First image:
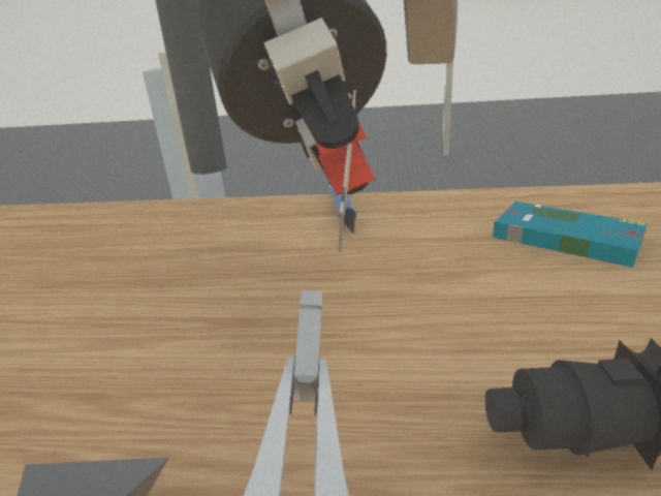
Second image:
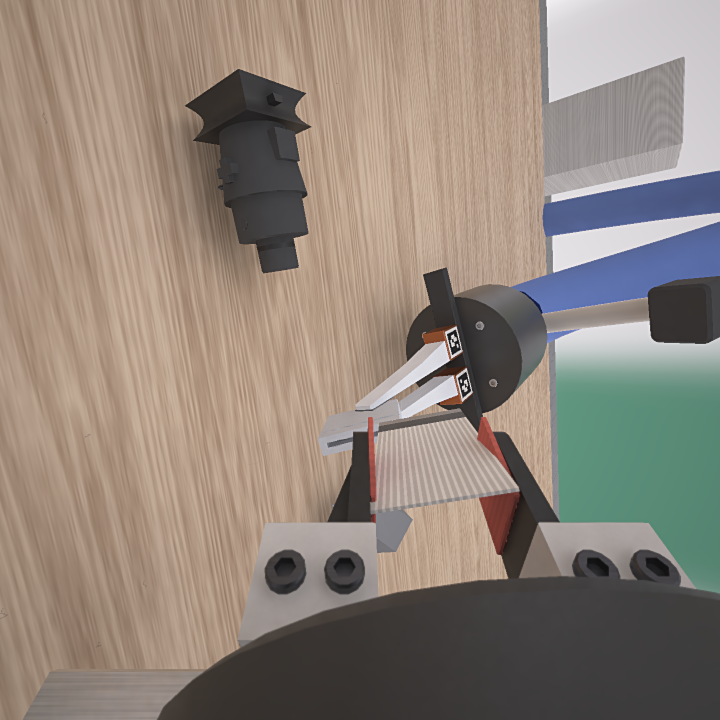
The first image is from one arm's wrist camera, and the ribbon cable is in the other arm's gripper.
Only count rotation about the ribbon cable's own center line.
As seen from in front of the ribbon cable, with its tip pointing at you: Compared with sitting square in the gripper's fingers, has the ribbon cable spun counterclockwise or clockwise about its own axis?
Clockwise

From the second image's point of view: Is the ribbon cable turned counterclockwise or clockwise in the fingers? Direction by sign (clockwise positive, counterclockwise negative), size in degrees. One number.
-12
